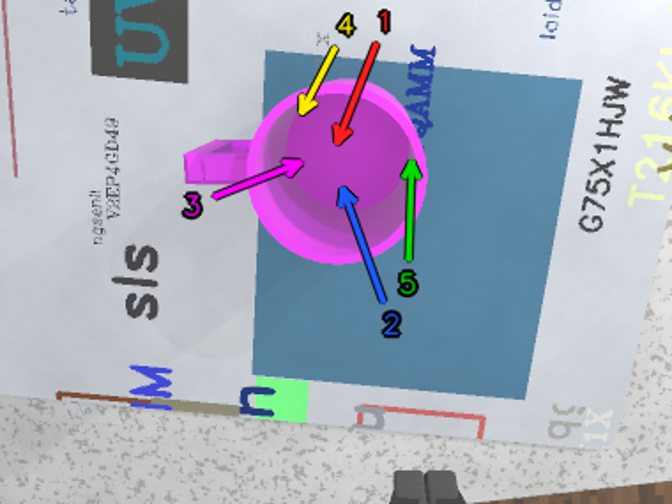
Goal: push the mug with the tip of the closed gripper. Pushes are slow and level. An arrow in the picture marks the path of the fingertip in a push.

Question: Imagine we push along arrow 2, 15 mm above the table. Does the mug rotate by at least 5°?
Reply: No
